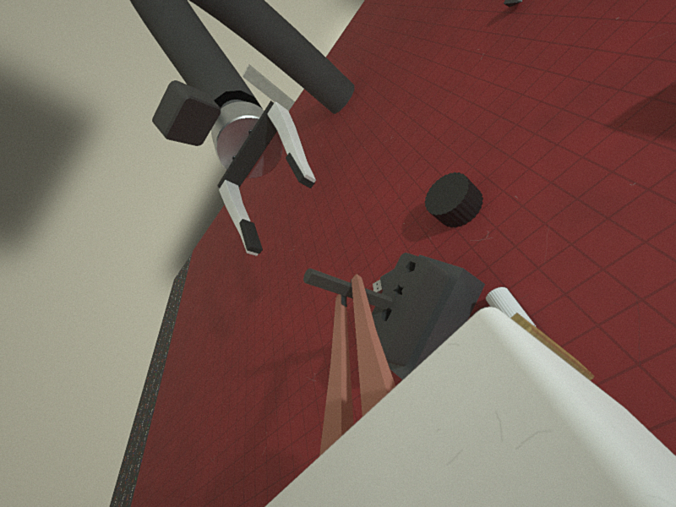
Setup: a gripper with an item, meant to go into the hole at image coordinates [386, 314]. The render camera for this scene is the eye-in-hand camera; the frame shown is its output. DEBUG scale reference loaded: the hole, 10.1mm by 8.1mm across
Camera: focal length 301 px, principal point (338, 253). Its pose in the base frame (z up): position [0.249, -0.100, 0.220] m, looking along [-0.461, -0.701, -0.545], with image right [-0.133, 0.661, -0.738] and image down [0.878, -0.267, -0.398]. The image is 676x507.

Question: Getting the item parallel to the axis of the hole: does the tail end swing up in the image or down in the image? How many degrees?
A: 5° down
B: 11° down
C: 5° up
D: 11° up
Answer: C
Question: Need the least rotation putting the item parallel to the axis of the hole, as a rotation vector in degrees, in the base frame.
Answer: [-3, -4, 0]
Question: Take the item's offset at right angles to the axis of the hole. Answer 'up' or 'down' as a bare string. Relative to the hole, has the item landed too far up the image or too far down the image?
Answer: up
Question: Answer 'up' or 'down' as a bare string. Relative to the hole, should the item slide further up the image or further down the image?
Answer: down
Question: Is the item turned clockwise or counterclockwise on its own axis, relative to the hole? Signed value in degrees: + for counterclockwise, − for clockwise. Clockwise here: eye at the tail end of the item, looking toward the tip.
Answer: -22
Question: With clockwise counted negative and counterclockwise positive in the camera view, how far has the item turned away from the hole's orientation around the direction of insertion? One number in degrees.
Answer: -22°
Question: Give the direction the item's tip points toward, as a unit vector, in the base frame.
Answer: [-0.06, 0.05, -1.00]
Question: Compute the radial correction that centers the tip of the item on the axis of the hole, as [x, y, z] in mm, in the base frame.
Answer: [7.6, -1.9, 0.0]
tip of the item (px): (387, 303)
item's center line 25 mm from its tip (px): (362, 294)
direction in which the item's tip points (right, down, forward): [0.78, 0.33, 0.54]
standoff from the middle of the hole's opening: 1.7 mm
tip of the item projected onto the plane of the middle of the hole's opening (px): (389, 304)
